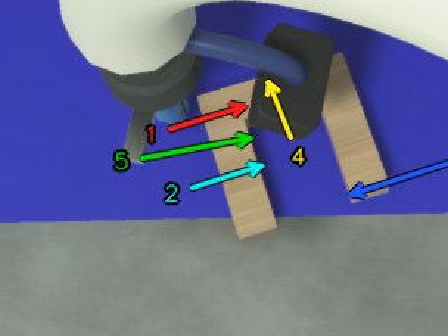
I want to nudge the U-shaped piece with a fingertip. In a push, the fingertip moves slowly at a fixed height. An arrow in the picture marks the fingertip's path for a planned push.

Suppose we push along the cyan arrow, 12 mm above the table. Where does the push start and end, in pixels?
From [192, 187] to [261, 165]

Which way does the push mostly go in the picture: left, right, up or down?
right

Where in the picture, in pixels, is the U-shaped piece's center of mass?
[288, 133]

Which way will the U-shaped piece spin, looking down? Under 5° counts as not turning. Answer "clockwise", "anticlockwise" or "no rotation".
anticlockwise
